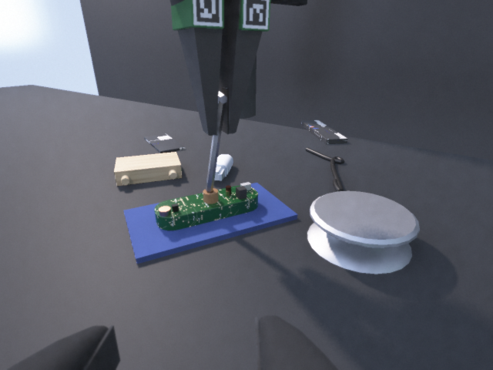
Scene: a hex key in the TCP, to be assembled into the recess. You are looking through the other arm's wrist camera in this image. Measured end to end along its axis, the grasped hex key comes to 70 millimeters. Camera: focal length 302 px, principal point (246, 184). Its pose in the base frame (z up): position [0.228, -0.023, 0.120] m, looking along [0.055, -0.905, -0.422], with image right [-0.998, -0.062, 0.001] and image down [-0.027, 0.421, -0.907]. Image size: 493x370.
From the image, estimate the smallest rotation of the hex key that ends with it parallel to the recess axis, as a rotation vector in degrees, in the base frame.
[2, 10, 0]
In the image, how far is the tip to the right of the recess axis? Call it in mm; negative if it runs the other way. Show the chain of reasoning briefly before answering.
Tip at (209, 190), recess at (210, 191)
Gap along the axis ≈ 0.5 mm
Pushed straight in, it lands at (209, 191)
Its miss has a component of 1.4 px left
Scale that way ≈ 1.37 px/mm
Offset = 1.4 / 1.37 = 1.0 mm
So: -1.0
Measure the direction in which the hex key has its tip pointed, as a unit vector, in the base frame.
[0.18, -0.03, -0.98]
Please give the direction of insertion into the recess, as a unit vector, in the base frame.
[0.00, 0.00, -1.00]
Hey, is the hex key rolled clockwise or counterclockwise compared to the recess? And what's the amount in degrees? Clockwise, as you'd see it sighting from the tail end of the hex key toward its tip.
Hard to tell from this view: somewhere between 42° clockwise and 19° counterclockwise. I'd look again from closer, or from another side.
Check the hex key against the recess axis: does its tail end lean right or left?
right
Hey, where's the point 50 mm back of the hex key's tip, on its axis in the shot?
(218, 124)
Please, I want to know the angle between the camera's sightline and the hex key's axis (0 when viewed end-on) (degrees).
61°
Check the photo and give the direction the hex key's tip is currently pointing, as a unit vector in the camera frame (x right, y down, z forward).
[-0.18, 0.88, 0.45]
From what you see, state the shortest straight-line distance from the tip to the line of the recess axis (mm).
1.0 mm
